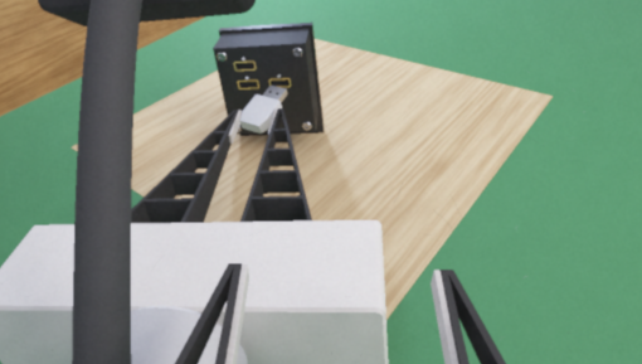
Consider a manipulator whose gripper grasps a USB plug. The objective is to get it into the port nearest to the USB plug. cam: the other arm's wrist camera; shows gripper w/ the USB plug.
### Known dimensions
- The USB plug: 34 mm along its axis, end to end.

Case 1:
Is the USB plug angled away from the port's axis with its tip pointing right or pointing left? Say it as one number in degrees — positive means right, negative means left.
17
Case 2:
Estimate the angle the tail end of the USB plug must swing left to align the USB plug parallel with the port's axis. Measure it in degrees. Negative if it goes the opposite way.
-17
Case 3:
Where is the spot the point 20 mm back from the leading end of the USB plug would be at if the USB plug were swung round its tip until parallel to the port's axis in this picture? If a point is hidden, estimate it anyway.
(274, 105)
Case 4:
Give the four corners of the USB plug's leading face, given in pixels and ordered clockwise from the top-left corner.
(270, 84), (286, 88), (287, 93), (272, 90)
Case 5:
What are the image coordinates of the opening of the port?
(280, 83)
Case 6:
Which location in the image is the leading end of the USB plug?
(279, 89)
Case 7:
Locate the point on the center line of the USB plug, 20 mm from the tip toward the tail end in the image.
(262, 111)
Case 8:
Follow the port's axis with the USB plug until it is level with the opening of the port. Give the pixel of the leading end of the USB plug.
(281, 80)
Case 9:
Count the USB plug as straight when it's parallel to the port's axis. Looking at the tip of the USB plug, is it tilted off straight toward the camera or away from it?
Toward
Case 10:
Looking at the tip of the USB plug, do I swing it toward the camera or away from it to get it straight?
Away
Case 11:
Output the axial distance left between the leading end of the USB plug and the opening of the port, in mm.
12
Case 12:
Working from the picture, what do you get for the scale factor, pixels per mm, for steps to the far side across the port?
1.3
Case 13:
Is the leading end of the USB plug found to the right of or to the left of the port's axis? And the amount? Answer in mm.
1 mm right
